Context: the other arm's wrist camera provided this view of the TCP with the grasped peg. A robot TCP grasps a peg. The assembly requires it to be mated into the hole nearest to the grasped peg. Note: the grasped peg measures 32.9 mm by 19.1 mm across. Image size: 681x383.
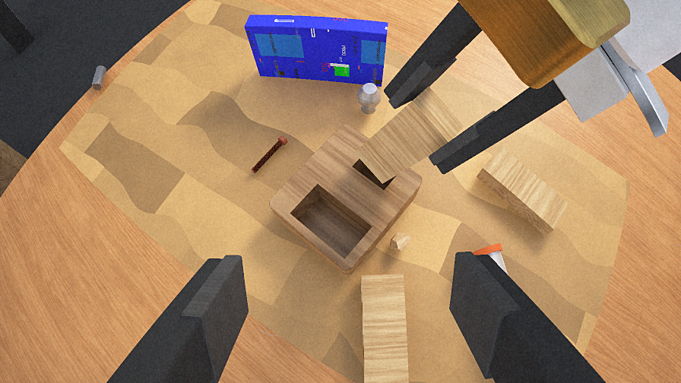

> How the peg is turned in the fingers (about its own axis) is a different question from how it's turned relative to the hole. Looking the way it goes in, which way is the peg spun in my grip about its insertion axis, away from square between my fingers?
Counterclockwise

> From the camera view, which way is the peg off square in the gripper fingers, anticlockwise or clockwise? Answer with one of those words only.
anticlockwise

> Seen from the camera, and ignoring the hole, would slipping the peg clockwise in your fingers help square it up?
Yes

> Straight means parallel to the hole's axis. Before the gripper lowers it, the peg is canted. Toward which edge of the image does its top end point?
Right

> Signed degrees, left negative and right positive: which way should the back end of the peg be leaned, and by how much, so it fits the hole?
-23.0°

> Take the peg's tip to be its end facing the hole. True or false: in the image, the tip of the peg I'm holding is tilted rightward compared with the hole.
False

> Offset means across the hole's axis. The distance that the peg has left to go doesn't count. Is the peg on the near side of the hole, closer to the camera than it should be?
No

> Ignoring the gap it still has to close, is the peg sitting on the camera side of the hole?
No

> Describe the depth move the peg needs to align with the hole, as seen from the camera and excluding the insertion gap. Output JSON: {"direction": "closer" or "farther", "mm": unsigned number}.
{"direction": "closer", "mm": 2.1}

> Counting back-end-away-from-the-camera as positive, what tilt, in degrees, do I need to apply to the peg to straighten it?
2.9 degrees

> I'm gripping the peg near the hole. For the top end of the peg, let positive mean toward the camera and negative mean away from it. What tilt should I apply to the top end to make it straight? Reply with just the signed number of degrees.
-2.9

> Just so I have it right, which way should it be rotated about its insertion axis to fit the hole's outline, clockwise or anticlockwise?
Anticlockwise

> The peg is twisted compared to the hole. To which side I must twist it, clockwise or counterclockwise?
Counterclockwise
